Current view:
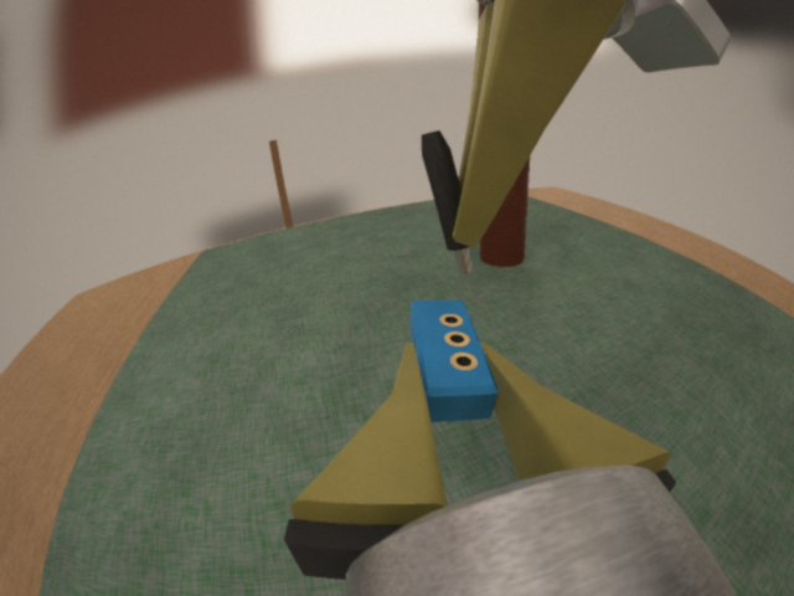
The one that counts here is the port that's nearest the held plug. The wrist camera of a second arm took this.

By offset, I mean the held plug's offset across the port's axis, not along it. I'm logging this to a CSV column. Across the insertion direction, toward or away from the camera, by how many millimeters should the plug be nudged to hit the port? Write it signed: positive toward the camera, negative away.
2.9
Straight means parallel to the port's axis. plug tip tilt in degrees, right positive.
17
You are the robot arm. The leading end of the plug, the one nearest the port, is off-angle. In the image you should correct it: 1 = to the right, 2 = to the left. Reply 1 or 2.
2
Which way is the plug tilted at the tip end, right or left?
Right
